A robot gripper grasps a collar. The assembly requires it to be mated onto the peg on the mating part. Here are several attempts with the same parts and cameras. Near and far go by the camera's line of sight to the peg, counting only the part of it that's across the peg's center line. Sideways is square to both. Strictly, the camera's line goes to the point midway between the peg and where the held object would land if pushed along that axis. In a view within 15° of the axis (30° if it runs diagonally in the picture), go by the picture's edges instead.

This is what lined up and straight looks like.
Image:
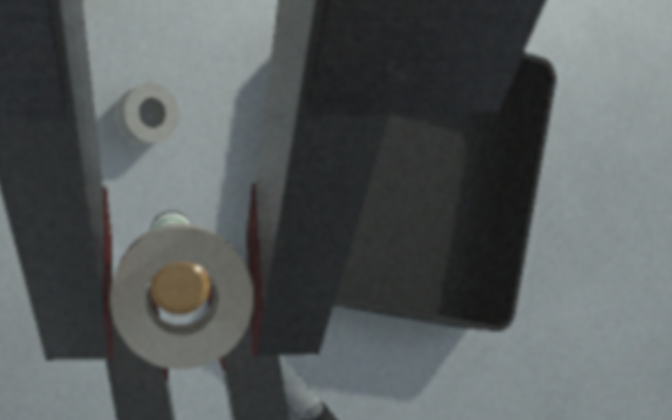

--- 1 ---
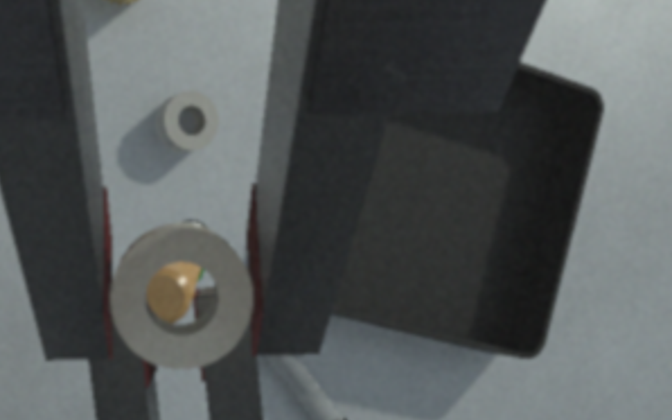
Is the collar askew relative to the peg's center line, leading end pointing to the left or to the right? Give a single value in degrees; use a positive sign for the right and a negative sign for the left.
-4
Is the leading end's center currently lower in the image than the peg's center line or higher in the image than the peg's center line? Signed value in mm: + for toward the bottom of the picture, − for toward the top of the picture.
-2.5
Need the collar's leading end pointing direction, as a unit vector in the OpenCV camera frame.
[-0.02, -0.23, 0.97]

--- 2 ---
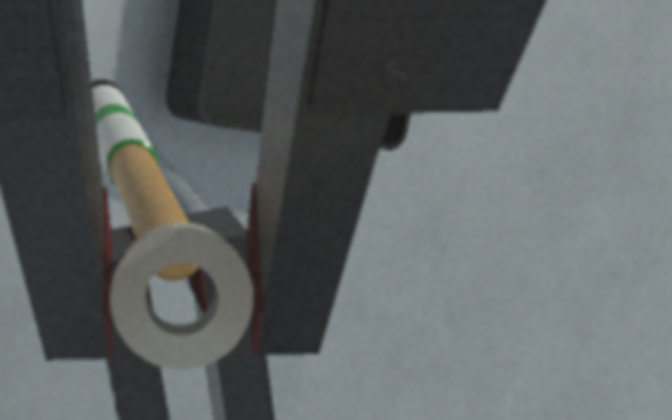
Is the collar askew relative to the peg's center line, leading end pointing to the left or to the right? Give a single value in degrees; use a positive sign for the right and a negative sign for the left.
2
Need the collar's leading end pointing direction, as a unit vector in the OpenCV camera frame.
[-0.02, -0.23, 0.97]

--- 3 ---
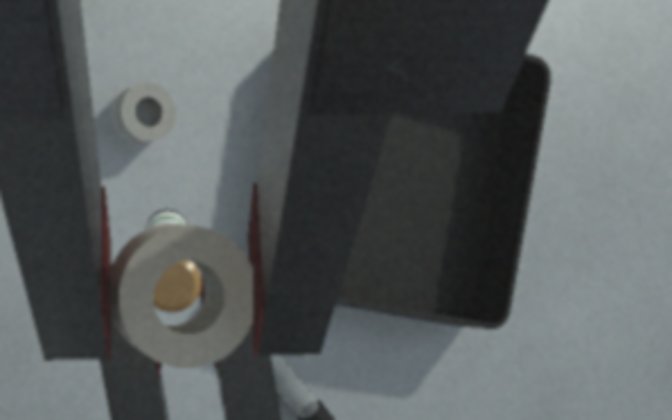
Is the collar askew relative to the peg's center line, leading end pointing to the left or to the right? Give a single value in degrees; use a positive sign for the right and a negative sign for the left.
-12
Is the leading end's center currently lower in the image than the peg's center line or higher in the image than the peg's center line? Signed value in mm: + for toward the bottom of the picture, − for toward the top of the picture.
0.2
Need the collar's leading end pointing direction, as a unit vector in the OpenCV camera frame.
[-0.23, -0.20, 0.95]

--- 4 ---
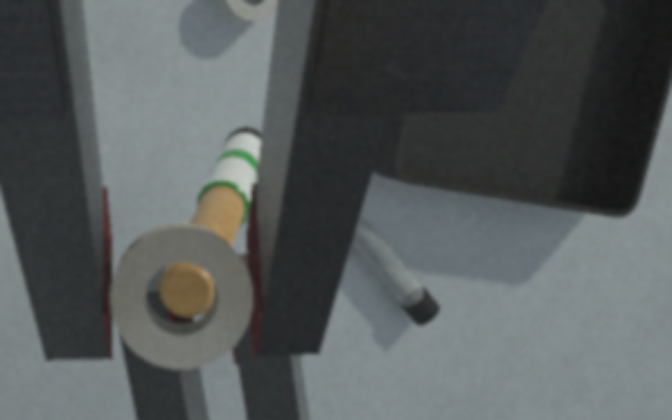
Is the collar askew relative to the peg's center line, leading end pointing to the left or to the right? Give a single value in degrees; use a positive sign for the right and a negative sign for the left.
-4
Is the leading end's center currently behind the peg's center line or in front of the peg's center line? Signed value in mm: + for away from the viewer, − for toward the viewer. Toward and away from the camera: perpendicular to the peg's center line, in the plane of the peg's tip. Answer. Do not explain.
-3.0
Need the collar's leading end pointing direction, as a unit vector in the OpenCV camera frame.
[-0.02, -0.23, 0.97]

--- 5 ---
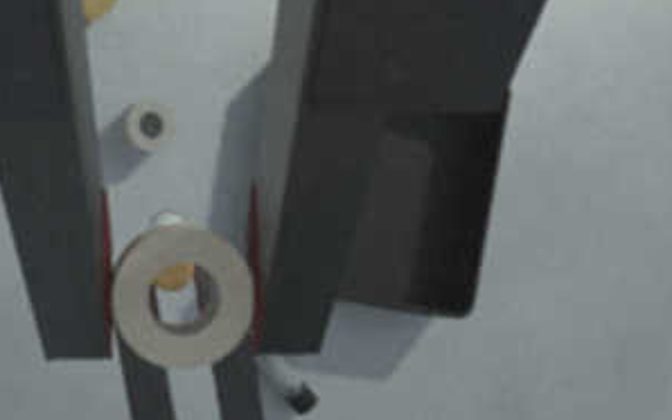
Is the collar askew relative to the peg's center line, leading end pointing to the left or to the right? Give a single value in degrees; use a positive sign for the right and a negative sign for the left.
-4
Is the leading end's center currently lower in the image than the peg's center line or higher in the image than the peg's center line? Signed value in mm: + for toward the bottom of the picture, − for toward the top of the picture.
-3.1
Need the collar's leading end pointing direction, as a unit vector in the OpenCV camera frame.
[-0.09, -0.23, 0.97]

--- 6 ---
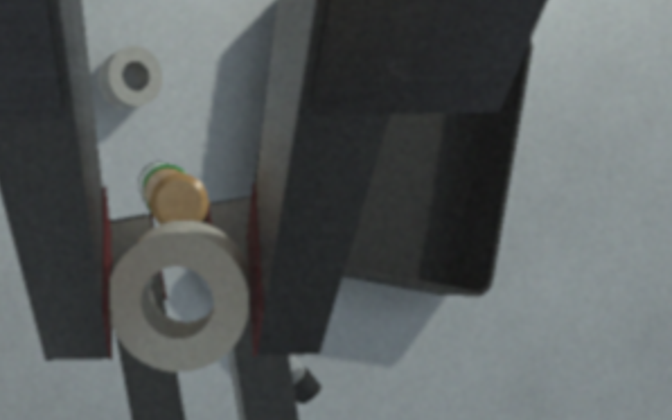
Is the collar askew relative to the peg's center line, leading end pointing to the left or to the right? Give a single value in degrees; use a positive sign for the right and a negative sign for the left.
9
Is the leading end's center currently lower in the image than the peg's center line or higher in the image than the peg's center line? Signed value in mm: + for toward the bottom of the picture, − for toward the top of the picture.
13.7
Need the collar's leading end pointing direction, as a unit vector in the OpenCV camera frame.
[0.11, -0.31, 0.95]

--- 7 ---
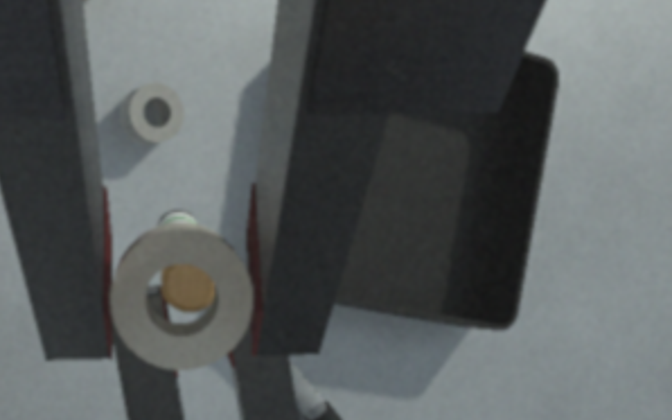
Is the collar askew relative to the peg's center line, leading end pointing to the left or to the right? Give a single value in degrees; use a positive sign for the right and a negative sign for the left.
0
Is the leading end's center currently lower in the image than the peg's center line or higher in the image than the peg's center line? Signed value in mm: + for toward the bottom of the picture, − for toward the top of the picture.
0.1
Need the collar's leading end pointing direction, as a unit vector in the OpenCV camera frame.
[-0.02, -0.26, 0.97]
